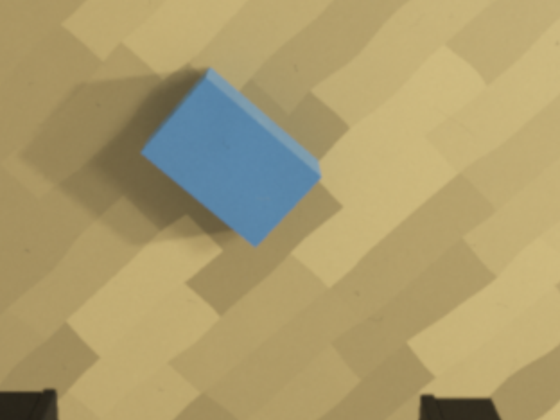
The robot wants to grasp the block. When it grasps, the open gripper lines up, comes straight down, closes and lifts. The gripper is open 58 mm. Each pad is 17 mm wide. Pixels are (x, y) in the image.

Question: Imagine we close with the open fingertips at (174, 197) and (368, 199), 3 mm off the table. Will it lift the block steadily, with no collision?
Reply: No
